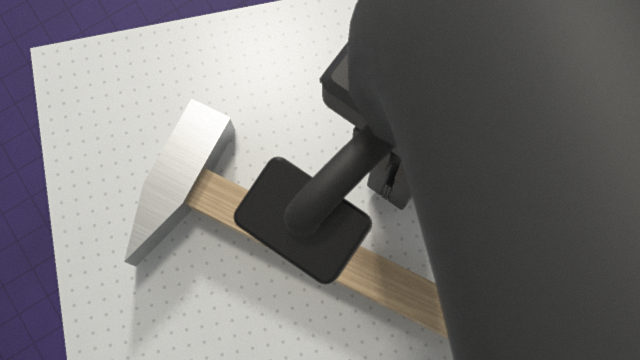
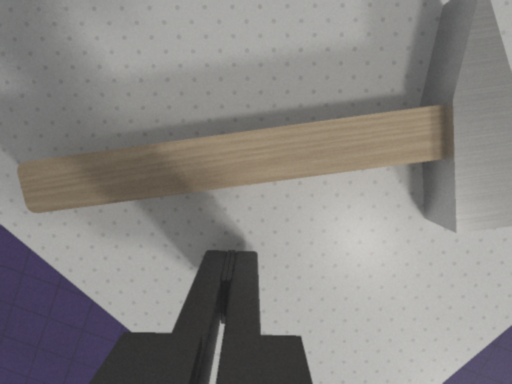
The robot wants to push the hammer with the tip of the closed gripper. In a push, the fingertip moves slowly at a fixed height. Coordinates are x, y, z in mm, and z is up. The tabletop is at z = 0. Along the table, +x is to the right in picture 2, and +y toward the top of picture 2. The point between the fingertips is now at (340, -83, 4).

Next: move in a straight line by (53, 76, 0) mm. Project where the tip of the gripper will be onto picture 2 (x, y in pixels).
(333, 127)

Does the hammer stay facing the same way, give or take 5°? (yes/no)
no
